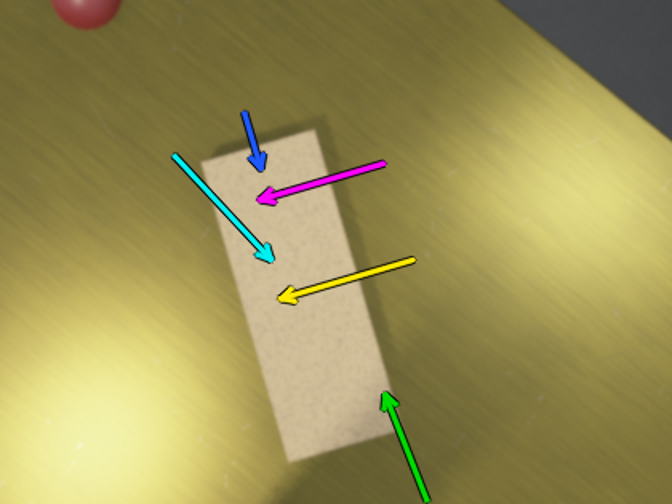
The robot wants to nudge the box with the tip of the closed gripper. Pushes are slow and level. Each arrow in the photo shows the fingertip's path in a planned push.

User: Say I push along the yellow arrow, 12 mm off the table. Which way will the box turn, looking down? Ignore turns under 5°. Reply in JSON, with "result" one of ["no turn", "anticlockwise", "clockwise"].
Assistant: {"result": "no turn"}
